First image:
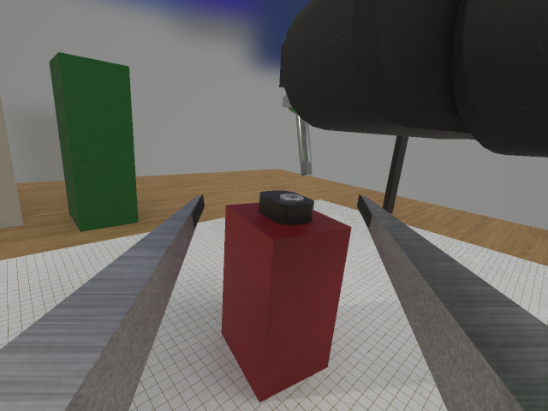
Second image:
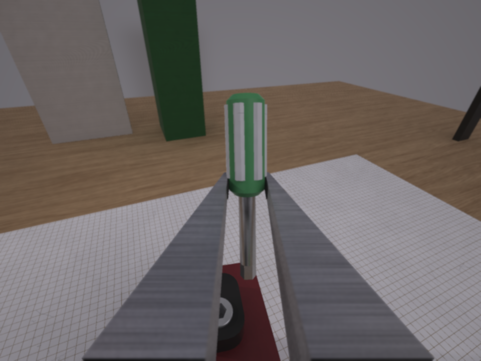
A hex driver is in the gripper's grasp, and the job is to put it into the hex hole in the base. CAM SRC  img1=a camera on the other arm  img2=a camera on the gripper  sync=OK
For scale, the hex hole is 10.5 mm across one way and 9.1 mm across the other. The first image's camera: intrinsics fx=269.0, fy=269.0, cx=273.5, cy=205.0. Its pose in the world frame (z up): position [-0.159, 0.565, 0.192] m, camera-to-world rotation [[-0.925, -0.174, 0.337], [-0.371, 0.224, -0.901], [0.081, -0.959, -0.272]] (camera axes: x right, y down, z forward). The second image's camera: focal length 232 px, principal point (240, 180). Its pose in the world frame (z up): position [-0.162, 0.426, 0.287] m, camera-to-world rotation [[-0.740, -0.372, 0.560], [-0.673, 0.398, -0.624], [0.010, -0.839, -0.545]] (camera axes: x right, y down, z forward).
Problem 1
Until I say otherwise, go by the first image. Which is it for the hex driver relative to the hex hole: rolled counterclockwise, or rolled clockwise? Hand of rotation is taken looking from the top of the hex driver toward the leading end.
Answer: Clockwise
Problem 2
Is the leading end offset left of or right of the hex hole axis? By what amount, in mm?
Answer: Right, 9.7 mm
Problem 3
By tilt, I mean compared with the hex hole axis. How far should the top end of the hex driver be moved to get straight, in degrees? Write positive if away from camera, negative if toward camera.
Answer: -18°
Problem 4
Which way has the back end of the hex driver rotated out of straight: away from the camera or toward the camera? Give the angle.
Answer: Away from the camera, 18°
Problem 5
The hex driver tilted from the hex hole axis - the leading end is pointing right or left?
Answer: Right
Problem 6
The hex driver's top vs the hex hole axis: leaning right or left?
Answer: Left
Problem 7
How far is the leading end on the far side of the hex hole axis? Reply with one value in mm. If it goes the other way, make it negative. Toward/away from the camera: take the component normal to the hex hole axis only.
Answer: 21.2
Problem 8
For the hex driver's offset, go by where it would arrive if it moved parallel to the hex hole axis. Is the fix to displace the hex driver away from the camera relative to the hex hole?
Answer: No
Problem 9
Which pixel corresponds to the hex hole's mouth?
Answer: (291, 196)
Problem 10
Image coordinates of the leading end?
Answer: (306, 175)
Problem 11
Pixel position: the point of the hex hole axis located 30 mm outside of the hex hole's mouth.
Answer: (296, 155)
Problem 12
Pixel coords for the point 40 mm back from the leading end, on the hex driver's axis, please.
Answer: (302, 126)
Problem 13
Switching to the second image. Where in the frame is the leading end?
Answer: (248, 276)
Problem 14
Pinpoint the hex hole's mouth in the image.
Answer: (218, 311)
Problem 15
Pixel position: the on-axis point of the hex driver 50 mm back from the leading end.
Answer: (247, 199)
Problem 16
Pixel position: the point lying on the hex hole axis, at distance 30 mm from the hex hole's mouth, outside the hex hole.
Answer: (215, 281)
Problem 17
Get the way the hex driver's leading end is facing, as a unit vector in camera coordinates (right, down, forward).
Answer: [0.02, 0.98, 0.21]
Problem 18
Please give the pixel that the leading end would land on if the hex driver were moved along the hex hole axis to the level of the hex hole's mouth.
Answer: (247, 288)
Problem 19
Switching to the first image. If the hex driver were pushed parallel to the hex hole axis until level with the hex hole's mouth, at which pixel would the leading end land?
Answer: (305, 191)
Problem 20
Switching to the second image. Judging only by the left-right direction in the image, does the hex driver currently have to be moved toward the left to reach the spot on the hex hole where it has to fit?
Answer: Yes
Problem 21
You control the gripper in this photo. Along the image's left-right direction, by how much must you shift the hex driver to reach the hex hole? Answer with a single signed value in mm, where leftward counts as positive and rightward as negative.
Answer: +18.8 mm
